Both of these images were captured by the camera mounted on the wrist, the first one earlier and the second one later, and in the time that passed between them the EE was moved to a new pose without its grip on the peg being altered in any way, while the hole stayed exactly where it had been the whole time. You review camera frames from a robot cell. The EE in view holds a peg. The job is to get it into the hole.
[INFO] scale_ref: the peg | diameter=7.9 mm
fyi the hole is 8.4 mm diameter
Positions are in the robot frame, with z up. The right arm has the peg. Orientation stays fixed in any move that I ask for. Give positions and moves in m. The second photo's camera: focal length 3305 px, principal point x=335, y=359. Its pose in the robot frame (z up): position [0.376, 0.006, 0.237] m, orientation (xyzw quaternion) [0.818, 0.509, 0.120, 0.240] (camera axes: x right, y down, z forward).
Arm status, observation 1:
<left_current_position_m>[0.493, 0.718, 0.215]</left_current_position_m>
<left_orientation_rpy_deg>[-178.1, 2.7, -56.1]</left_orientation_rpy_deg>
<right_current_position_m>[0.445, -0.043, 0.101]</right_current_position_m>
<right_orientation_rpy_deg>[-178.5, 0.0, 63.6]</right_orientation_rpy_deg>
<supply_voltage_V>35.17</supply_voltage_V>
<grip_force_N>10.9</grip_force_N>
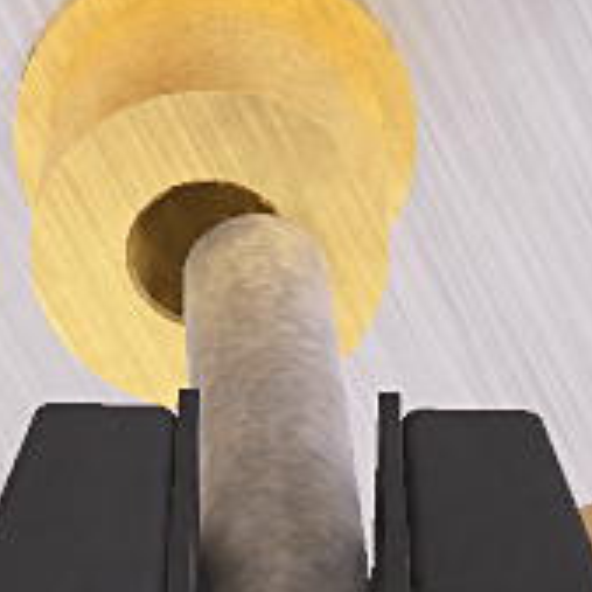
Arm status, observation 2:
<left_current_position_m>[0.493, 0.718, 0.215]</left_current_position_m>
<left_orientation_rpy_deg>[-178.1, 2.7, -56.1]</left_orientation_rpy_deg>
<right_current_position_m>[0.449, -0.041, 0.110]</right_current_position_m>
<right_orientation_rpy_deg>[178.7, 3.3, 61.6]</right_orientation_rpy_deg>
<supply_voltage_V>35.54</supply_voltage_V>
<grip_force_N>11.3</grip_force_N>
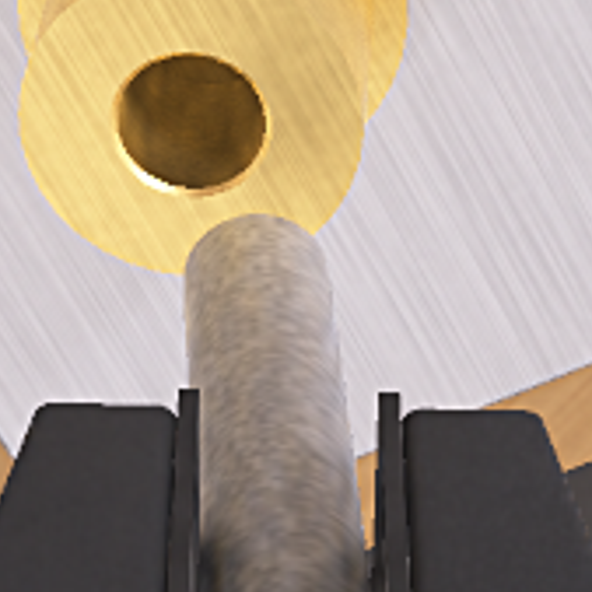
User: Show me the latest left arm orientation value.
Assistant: [-178.1, 2.7, -56.1]

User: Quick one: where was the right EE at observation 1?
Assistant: [0.445, -0.043, 0.101]

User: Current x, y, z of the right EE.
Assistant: [0.449, -0.041, 0.110]

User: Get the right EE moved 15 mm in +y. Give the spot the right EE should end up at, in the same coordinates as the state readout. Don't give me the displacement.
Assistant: [0.449, -0.026, 0.110]
